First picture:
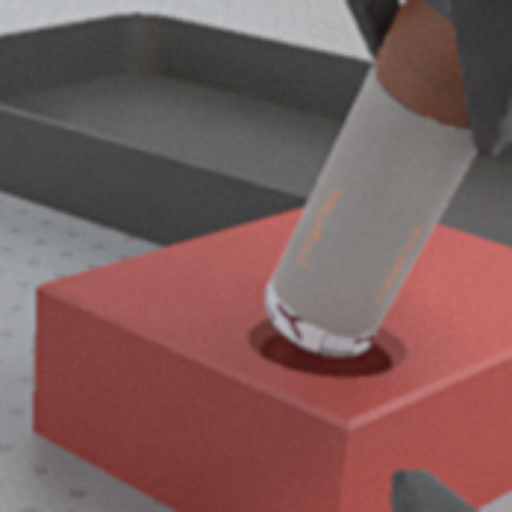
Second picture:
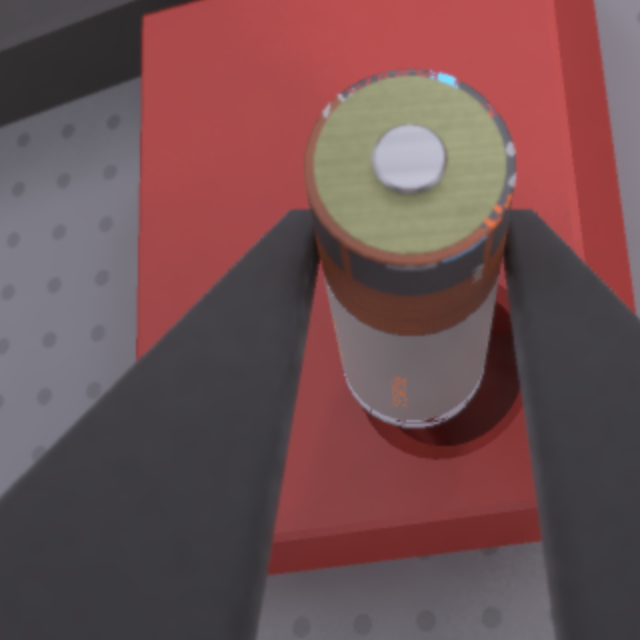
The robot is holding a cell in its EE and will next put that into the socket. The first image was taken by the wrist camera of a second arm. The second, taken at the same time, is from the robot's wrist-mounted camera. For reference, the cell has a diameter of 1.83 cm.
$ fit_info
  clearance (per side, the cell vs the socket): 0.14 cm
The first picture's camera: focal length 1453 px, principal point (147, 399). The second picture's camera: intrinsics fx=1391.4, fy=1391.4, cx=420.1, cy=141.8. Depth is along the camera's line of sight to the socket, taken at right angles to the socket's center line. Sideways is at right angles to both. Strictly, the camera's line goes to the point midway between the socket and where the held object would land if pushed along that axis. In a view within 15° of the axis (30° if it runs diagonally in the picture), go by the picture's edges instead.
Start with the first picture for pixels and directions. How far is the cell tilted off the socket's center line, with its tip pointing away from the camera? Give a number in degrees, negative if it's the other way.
14
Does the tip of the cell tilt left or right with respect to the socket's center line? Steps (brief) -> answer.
Tip at (317, 317)
30 mm back along its center line: (396, 164)
If it were straight, that would be at (339, 130)
The difference has a component of 60.1 px right
At about 6.89 px/mm, that's 60.1 / 6.89 = 8.7 mm
Its rear end leans asin(8.7 / 30) = 17° that way, so its tip points left
Answer: Left
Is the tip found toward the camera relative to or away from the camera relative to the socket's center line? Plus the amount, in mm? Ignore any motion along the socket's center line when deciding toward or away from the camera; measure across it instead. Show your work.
The first picture: tip at (317, 317), socket at (327, 343)
The second picture: tip at (413, 357), socket at (443, 362)
Let g be the gap along the axis, d the offset away from the first picture's camera, and s the offset to the right in the first picture
s ≈ -2.0 mm
In the first picture it looks 4.0 mm out along the axis: 0.92 g + 0.39 d = 4.0
In the second picture it looks 3.6 mm out along the axis: 0.42 g + 0.88 d - 0.23 s = 3.6
Solving: g = 3.6 mm, d = 1.9 mm
Answer: Away, 1.9 mm
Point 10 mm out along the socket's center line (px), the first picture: (334, 284)
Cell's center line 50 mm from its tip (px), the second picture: (411, 222)
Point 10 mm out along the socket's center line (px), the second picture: (414, 344)
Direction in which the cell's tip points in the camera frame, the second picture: [0.00, 0.40, 0.92]
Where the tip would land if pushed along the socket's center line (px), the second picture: (423, 363)
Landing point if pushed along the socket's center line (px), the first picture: (315, 338)
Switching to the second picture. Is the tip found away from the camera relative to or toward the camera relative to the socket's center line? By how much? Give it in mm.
Away, 2.3 mm
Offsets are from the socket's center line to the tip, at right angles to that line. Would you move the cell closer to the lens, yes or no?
Yes
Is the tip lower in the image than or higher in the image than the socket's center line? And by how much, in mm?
Lower, 1.4 mm
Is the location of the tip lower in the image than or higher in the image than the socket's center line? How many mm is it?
Lower, 1.4 mm
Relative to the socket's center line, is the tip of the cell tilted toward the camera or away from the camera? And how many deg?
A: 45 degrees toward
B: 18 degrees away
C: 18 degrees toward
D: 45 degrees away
B
